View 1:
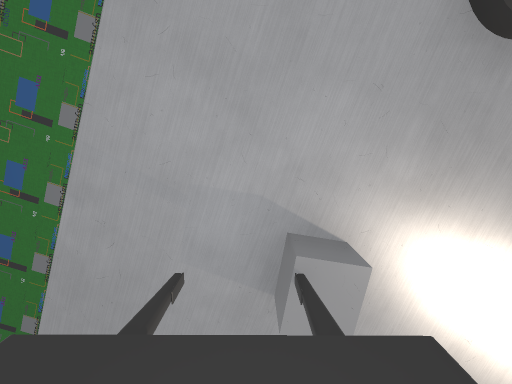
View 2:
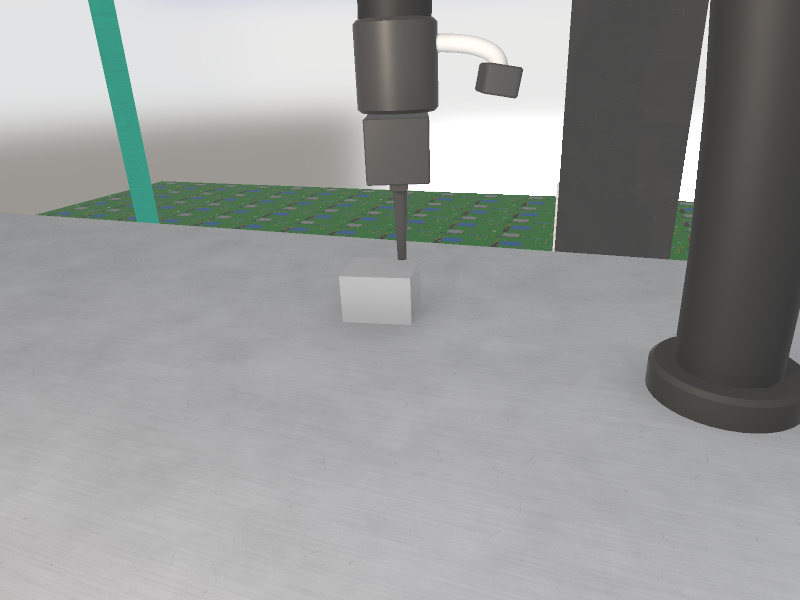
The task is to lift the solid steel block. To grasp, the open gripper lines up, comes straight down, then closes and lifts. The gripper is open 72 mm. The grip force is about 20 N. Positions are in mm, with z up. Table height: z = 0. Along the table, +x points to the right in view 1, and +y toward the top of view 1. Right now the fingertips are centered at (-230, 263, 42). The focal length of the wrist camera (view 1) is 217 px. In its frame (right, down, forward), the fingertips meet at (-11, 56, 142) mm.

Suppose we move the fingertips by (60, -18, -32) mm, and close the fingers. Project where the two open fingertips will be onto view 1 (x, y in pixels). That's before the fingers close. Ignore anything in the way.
(272, 275) and (360, 275)

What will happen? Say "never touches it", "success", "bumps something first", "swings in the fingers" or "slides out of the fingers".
success

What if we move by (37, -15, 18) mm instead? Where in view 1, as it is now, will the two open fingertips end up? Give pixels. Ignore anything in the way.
(239, 318) and (362, 319)

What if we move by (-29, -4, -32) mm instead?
(160, 259) and (250, 260)

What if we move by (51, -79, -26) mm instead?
(261, 346) and (347, 346)

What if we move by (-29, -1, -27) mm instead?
(157, 259) and (250, 260)

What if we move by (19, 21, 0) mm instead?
(212, 247) and (325, 248)

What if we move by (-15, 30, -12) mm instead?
(166, 227) and (271, 228)

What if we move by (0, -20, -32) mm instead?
(198, 277) and (286, 278)
